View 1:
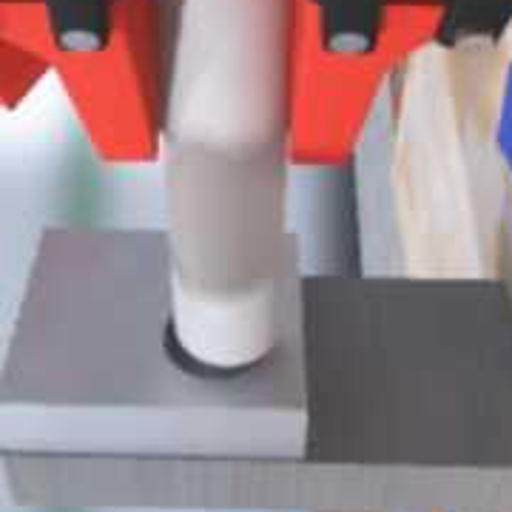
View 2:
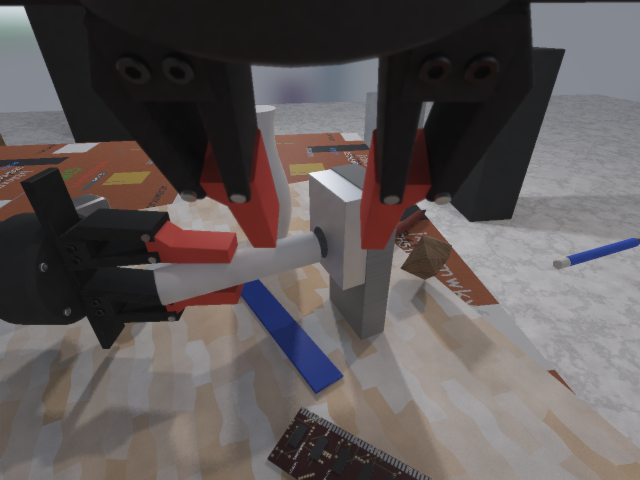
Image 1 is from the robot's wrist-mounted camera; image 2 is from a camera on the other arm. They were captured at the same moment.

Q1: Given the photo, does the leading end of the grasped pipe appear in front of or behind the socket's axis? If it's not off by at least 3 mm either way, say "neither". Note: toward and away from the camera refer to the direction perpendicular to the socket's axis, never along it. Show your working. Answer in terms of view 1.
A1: View 1: tip at [228, 322], socket at [215, 335]
View 2: tip at [314, 247], socket at [320, 242]
Let g be the gap along the axis, d the offset away from view 1's camera, and s the offset to the right in view 1
s ≈ 2.7 mm
In view 1 it looks 2.8 mm out along the axis: 0.63 g + 0.78 d - 0.01 s = 2.8
In view 2 it looks 5.0 mm out along the axis: 0.93 g - 0.31 d + 0.19 s = 5.0
Solving: g = 4.8 mm, d = -0.2 mm
Answer: neither

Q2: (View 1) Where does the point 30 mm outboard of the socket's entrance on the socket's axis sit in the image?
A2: [213, 238]

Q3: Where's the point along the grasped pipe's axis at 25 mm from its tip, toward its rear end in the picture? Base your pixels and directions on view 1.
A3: [226, 239]

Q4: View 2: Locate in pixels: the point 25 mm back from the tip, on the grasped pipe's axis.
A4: [281, 255]

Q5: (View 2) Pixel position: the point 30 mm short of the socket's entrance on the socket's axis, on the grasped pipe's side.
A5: [280, 252]

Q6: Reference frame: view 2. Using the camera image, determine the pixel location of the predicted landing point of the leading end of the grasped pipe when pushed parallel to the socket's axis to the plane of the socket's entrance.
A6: [320, 245]

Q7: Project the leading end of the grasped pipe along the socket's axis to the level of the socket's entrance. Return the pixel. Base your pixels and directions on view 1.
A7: [228, 336]

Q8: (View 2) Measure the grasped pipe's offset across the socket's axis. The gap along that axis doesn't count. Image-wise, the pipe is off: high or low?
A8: Low

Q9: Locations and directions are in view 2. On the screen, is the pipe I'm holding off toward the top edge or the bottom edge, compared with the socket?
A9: bottom
